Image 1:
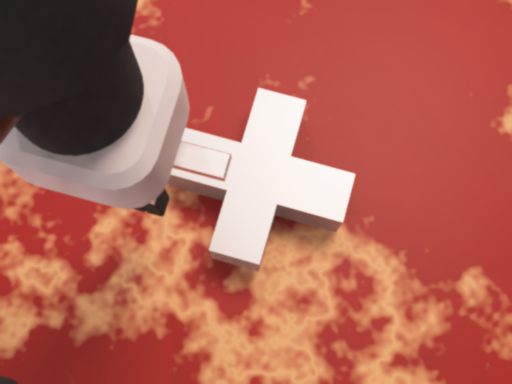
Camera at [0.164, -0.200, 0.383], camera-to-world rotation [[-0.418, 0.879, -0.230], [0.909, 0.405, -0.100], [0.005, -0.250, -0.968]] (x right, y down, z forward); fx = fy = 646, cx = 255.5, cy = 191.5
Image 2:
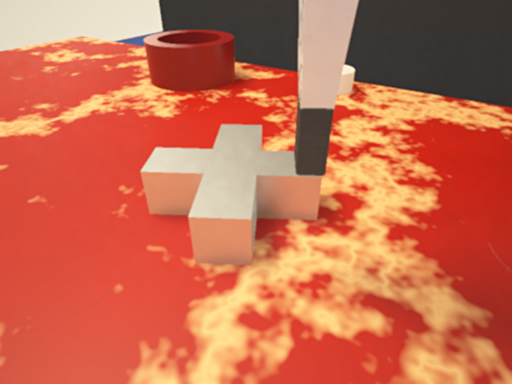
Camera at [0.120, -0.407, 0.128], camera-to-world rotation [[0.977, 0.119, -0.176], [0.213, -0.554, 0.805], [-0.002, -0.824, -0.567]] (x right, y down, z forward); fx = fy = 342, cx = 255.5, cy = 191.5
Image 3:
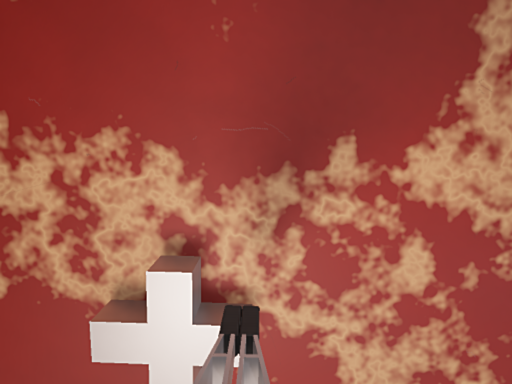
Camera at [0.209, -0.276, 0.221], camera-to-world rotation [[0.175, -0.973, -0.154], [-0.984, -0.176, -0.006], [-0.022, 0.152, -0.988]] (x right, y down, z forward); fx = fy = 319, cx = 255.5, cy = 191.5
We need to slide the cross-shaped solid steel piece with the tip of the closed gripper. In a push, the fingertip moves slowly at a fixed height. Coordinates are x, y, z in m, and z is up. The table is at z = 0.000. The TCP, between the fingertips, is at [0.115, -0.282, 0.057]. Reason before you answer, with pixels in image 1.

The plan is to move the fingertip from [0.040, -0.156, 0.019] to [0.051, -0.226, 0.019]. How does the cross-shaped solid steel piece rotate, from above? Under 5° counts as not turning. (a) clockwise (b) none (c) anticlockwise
Center of mass: [258, 180]
Path: [411, 192] to [292, 159]
Looking along the push, its line passes 0.016 m right of the center of mass.
Pushing on the right turns it counterclockwise.
Answer: c
